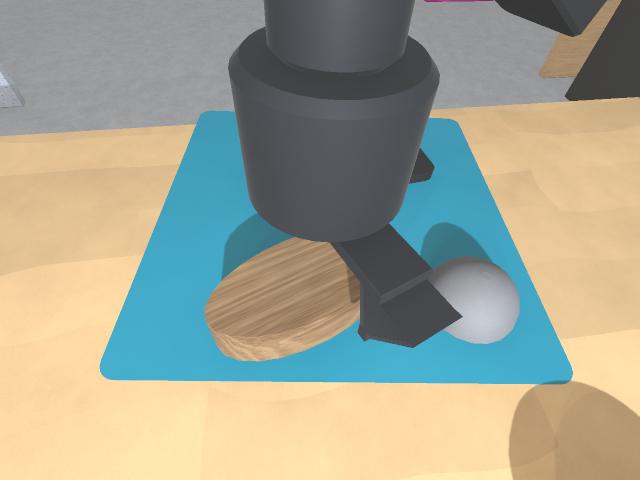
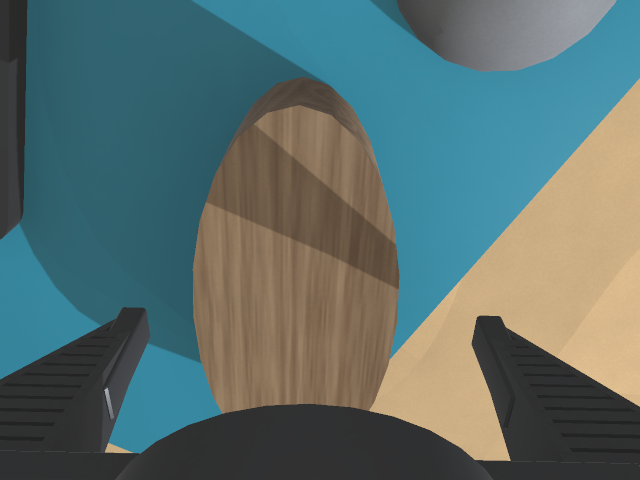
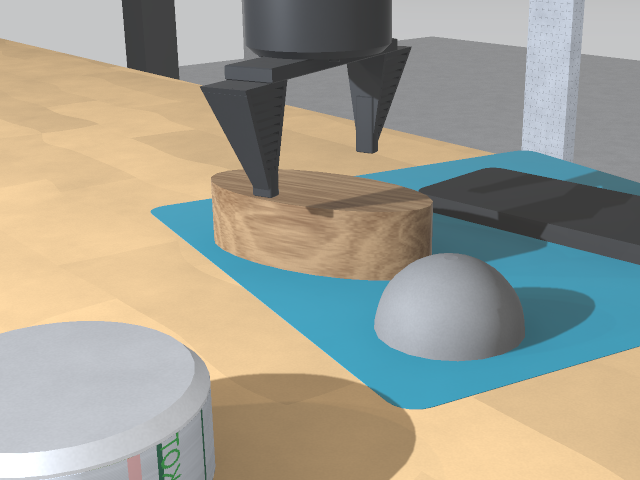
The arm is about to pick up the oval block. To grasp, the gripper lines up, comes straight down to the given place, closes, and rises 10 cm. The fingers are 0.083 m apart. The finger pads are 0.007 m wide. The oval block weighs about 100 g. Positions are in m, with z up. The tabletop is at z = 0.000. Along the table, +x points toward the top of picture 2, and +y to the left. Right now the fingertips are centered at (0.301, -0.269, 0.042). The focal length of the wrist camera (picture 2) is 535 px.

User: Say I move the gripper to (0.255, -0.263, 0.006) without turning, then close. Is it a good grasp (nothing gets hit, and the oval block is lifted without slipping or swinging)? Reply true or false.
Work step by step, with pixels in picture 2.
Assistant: Open fingertips: (180, 366) and (414, 371)
Their height above the table: 0.006 m
Way in: clear.
The fingers overlap it by 0.026 m from their tips.
Width at the pads: 0.044 m
Once gripped, the pads press on it about 20° from head-on.
Weight: about 100 g
Center of mass: (297, 288), 0.041 m horizontally from the middle of where it's gripped
The pads can hold that.
Answer: true

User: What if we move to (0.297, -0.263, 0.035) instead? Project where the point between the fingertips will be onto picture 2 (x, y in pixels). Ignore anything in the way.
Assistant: (290, 326)

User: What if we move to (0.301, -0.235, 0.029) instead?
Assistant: (189, 297)

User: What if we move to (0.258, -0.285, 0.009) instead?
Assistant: (360, 369)

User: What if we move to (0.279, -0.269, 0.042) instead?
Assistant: (312, 391)
